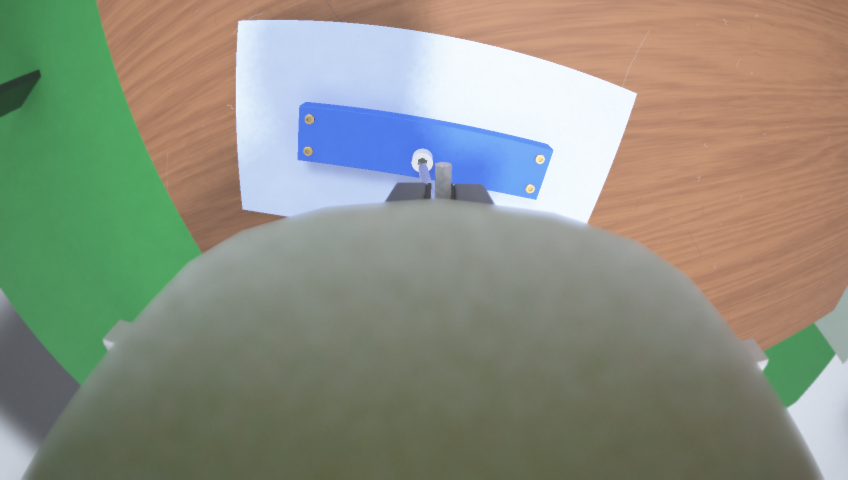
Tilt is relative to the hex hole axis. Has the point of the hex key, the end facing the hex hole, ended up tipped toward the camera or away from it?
Away from it
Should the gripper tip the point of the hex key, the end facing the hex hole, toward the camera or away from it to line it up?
Toward the camera
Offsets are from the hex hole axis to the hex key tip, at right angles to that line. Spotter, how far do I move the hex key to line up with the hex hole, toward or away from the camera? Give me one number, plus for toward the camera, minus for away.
-2.2 mm
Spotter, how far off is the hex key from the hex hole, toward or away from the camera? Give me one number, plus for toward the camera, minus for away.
+2.2 mm
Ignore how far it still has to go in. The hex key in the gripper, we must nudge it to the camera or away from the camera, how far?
Away from the camera, 2.2 mm.
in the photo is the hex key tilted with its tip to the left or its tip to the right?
left
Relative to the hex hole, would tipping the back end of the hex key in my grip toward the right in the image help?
No
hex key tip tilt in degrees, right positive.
-6
